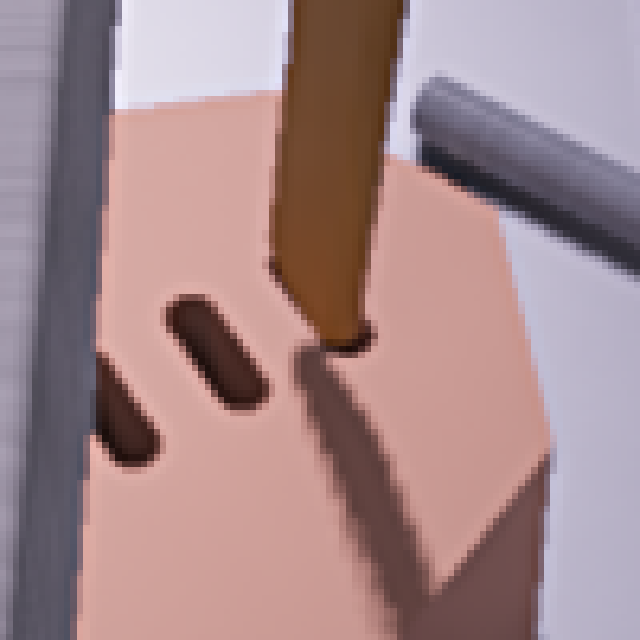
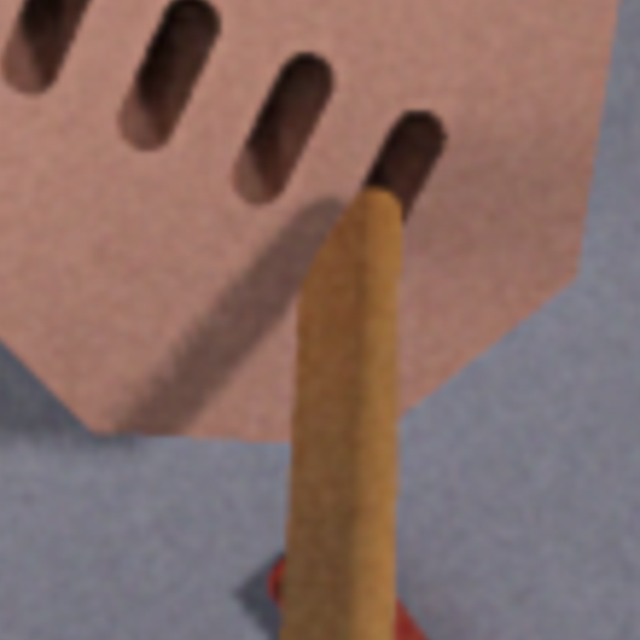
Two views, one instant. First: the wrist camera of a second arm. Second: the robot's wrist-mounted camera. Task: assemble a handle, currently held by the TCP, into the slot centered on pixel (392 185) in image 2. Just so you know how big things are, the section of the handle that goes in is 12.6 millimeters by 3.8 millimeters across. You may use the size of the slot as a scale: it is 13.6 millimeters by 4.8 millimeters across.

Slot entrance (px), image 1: (321, 299)
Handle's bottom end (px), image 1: (310, 304)
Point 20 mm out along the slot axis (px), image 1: (317, 155)
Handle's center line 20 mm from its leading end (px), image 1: (326, 177)
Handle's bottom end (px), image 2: (349, 226)
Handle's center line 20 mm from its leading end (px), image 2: (345, 369)
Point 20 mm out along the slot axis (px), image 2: (402, 296)
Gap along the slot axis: 4.8 mm
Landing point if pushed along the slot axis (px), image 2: (348, 201)
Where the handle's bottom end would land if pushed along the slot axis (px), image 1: (311, 336)
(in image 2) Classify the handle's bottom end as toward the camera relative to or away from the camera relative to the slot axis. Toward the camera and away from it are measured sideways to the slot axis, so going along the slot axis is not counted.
Away
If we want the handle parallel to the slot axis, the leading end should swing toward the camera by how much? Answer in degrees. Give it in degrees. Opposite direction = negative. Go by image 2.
-6
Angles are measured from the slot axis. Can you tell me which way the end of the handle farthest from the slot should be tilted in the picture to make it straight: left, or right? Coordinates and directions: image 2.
Right
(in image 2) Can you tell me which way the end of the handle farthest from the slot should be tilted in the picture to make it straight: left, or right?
Right
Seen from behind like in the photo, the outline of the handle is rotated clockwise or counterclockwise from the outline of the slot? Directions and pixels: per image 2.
clockwise
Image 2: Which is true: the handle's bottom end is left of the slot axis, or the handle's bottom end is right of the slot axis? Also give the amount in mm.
Left, 3.8 mm
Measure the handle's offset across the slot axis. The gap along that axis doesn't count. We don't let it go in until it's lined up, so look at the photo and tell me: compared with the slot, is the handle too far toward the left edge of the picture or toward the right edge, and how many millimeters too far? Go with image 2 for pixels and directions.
Toward the left edge, 3.8 mm
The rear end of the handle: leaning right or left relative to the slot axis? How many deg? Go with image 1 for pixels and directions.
Right, 4°
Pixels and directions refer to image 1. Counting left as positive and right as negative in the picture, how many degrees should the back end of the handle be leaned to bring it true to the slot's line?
4°
